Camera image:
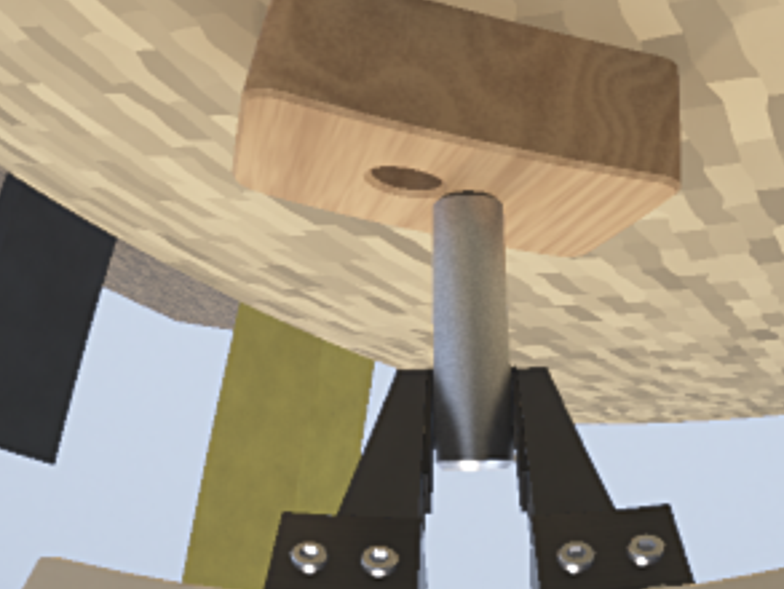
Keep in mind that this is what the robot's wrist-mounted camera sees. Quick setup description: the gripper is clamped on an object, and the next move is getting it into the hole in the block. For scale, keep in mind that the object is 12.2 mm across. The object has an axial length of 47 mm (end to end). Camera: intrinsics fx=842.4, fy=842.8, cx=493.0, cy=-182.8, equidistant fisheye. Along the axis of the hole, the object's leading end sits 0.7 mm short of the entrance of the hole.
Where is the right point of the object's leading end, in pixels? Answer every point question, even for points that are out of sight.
x=495, y=200
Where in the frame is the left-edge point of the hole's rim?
x=369, y=177
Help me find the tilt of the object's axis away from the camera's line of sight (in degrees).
70 deg
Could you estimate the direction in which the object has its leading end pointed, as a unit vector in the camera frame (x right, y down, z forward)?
[-0.03, -0.70, 0.71]
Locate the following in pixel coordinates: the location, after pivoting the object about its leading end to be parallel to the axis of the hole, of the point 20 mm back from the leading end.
x=453, y=309
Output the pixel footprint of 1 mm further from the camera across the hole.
2.0
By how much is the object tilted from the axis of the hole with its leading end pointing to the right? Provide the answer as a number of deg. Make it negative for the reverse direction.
-8
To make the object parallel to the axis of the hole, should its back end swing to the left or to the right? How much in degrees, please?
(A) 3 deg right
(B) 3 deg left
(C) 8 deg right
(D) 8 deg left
D
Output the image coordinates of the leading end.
x=467, y=199
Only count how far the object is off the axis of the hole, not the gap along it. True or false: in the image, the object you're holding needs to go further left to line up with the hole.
True
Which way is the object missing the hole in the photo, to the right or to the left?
It's missing it to the right.
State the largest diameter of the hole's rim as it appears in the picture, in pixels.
73 px
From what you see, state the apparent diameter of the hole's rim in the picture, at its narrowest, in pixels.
25 px
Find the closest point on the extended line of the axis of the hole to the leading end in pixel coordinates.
x=404, y=187
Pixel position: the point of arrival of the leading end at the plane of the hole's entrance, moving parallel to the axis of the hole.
x=468, y=196
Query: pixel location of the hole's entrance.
x=405, y=183
